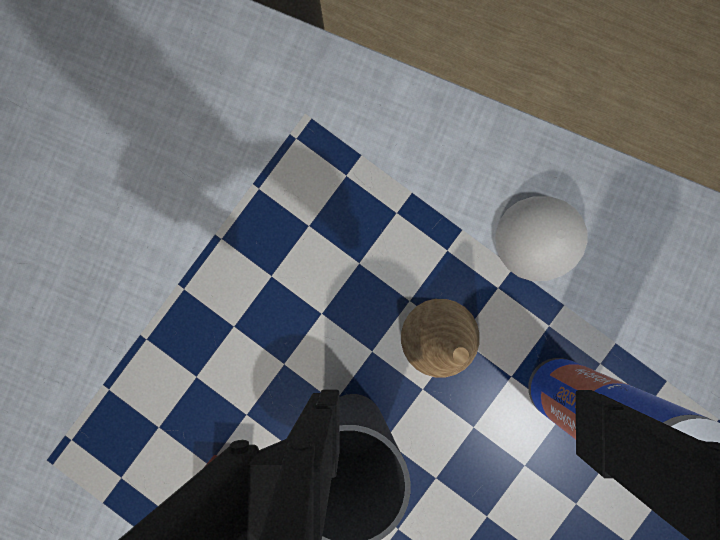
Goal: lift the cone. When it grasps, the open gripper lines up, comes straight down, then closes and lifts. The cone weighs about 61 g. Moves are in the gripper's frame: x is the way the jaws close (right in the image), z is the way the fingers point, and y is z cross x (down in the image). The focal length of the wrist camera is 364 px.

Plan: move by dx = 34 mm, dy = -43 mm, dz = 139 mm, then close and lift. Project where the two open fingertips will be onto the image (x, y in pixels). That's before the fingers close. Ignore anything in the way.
(396, 290) and (512, 290)

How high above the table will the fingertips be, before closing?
46 mm

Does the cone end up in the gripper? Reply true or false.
false
